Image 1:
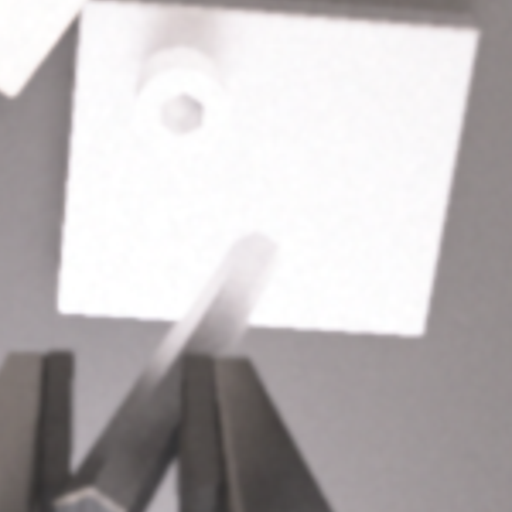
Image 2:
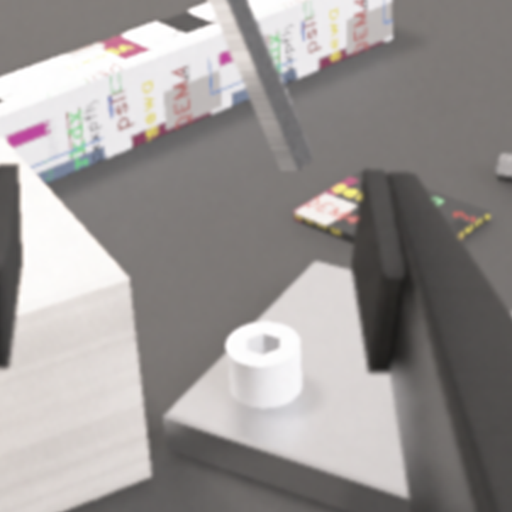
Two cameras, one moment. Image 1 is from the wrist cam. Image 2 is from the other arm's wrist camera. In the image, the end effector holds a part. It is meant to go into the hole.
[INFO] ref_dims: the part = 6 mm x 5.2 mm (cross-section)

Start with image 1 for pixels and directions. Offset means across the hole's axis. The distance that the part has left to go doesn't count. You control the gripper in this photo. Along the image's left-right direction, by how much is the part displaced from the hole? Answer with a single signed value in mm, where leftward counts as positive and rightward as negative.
-6 mm
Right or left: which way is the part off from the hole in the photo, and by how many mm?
Right, 6 mm
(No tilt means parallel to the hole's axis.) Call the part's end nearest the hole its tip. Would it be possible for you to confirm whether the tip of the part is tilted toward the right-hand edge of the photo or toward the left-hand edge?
It is tilted toward the right-hand edge.
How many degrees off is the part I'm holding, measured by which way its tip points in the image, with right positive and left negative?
12°
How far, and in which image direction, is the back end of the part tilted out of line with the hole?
12° to the left
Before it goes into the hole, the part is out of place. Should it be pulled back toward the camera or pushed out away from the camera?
Pulled back
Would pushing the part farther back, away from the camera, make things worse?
Yes
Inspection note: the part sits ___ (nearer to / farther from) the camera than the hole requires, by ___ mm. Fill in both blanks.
Farther from, 5 mm
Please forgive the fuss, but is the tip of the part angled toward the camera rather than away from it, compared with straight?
No
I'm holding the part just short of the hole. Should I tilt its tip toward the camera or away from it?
Toward the camera.
